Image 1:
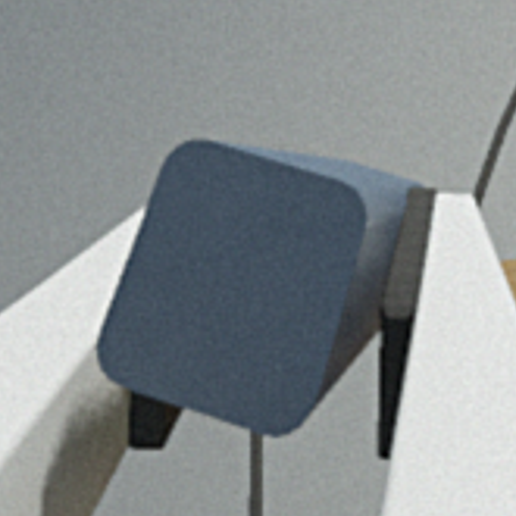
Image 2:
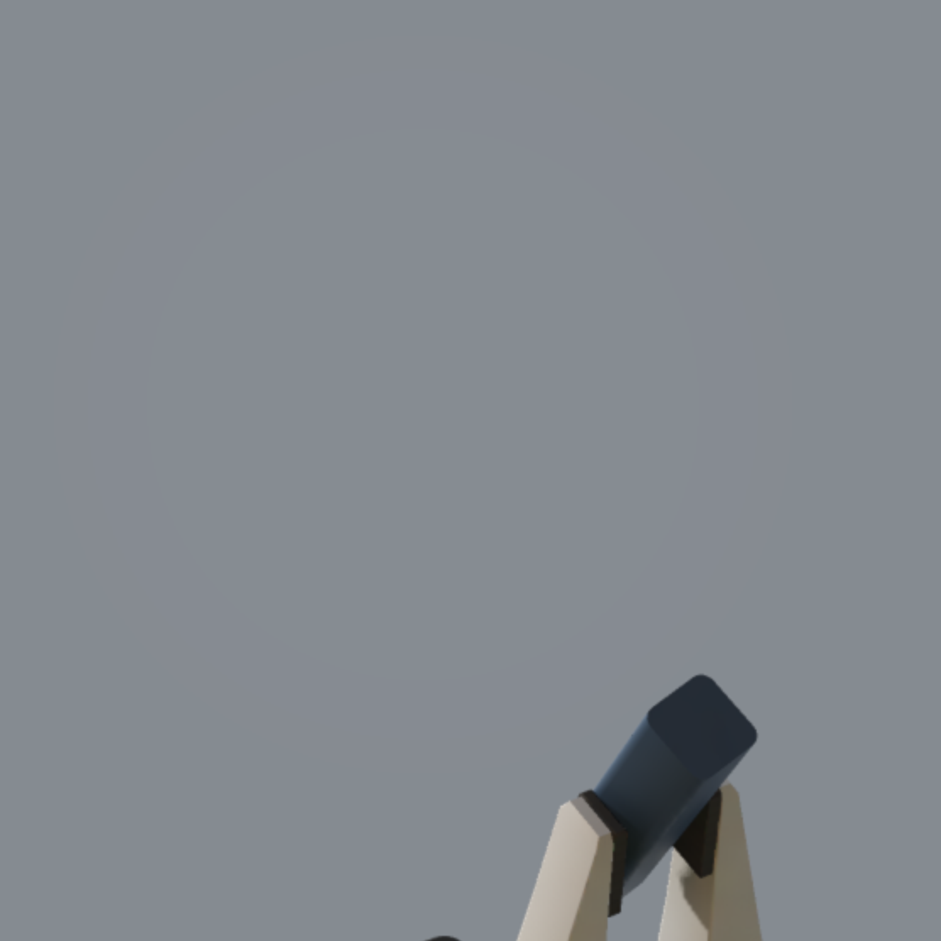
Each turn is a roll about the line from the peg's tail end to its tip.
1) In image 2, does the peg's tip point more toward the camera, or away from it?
toward

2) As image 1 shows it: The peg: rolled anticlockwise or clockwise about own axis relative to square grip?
clockwise

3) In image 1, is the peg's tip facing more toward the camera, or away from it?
away

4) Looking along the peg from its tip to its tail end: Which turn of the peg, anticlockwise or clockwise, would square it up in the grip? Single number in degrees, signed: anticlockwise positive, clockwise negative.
-14

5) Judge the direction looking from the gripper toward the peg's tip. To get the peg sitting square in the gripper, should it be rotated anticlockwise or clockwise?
anticlockwise

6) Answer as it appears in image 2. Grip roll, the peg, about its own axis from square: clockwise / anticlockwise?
anticlockwise
